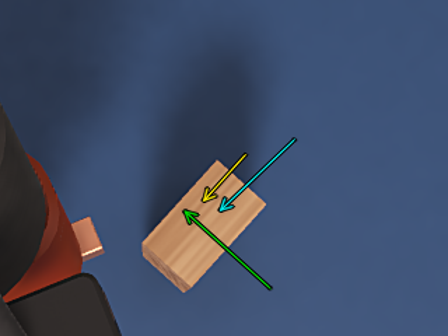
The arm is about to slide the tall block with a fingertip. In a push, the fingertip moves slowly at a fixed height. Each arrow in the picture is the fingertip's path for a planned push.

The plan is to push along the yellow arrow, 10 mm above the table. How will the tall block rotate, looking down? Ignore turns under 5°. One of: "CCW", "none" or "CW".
CCW
